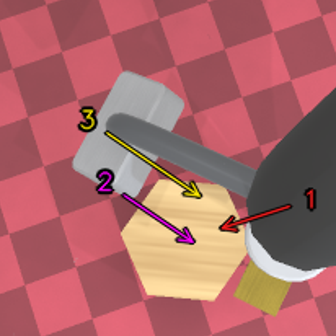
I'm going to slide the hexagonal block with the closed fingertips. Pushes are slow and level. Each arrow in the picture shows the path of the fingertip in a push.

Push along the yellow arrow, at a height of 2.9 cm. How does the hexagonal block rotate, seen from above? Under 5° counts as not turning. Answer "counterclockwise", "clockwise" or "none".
clockwise
